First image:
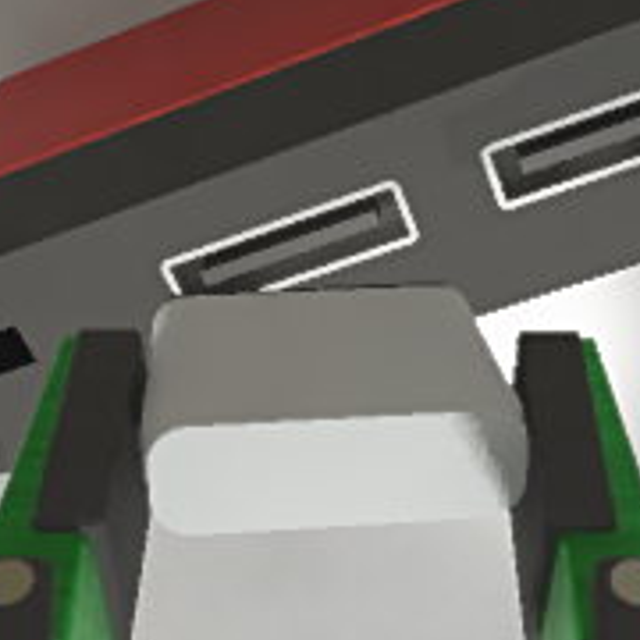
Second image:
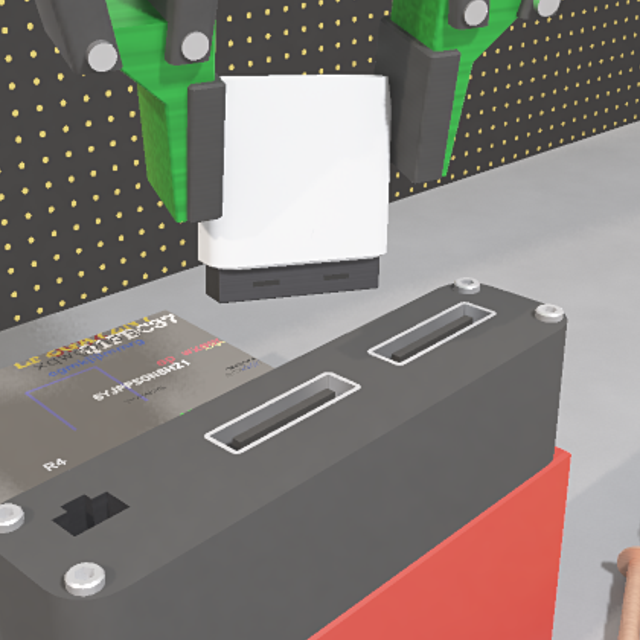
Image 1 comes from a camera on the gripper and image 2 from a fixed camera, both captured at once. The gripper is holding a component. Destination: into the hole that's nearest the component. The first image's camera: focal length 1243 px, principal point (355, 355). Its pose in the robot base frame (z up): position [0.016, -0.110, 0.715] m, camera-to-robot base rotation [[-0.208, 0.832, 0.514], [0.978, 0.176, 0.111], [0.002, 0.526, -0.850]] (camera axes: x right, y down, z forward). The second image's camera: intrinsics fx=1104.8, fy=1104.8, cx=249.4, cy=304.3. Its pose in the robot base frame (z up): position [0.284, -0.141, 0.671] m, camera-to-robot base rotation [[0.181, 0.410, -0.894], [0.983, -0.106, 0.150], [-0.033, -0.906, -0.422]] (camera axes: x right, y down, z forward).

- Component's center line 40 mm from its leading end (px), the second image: (296, 82)
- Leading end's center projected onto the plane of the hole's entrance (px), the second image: (295, 399)
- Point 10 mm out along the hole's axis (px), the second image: (284, 366)
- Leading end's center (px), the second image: (293, 291)
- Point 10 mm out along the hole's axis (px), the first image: (285, 285)

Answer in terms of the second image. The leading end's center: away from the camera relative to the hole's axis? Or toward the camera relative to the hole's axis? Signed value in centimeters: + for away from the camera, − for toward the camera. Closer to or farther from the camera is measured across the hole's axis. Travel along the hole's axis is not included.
0.45
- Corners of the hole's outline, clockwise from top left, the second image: (208, 436), (328, 374), (356, 386), (236, 451)
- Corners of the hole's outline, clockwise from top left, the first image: (167, 266), (391, 187), (411, 236), (191, 312)
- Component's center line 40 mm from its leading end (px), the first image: (339, 468)
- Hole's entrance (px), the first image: (288, 251)

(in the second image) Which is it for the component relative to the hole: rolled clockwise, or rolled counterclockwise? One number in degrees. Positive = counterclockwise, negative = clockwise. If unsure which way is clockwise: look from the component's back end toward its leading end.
-21

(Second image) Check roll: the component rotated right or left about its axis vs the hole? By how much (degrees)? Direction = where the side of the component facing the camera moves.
Left, 21°

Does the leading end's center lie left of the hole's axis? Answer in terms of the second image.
No

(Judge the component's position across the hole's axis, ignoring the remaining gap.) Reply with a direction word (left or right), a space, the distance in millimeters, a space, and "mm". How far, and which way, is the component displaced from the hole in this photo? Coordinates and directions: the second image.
right 2.1 mm
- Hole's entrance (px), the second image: (285, 410)

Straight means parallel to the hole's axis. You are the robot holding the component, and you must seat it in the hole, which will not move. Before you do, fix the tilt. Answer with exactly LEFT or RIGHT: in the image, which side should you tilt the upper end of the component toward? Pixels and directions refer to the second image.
LEFT

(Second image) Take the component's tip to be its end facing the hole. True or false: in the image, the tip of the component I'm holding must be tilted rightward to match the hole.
True

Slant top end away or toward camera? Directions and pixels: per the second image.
toward

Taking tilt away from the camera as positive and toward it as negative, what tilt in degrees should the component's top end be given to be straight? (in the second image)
-10°
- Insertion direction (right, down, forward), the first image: [0.00, -0.53, 0.85]
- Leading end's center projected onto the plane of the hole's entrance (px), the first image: (314, 230)
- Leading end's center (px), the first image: (309, 316)

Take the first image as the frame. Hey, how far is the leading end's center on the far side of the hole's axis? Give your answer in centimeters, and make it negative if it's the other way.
-0.36

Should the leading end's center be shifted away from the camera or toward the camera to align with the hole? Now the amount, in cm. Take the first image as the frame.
Away, 0.36 cm
